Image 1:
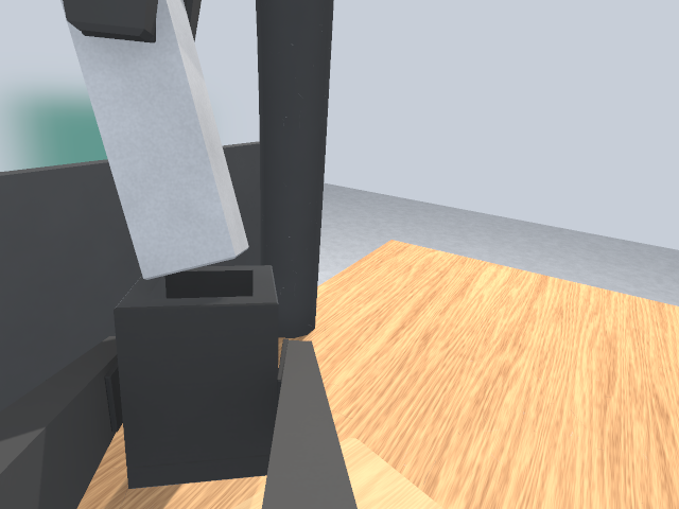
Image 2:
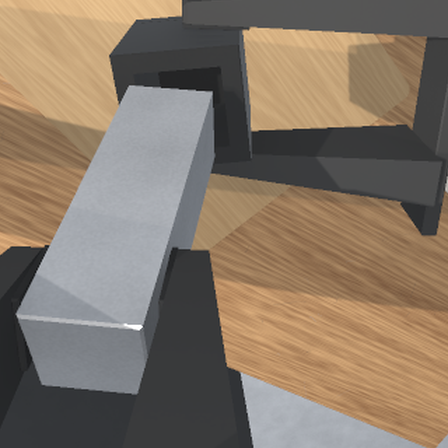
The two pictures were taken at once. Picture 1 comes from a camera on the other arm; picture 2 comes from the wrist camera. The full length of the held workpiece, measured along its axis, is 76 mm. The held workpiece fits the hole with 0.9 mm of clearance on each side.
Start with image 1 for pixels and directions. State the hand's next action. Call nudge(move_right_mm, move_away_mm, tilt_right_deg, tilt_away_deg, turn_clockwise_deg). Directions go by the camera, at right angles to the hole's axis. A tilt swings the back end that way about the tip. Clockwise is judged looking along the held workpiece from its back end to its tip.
nudge(0.9, -2.4, 13, -10, -7)

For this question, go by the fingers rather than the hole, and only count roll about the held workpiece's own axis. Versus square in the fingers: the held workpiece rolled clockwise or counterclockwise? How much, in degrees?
0.7° counterclockwise
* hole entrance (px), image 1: x=205, y=283
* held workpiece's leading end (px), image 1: x=201, y=263
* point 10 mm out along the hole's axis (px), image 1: x=204, y=245
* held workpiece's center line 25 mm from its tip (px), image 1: x=175, y=170
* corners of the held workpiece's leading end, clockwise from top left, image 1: x=146, y=279, x=173, y=267, x=247, y=249, x=234, y=258
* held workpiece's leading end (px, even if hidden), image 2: x=174, y=121
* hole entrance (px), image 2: x=183, y=111
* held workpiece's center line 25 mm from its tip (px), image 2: x=152, y=179
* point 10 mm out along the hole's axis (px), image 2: x=179, y=124
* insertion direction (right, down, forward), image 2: [-0.05, -0.41, 0.91]
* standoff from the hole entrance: 4.8 mm
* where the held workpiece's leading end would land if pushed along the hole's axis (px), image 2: x=175, y=115
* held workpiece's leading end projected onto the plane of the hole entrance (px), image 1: x=202, y=280

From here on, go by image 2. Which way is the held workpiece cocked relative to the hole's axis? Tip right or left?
right

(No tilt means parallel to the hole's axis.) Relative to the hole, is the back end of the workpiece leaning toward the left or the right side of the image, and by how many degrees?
Toward the left side, 2.2 degrees
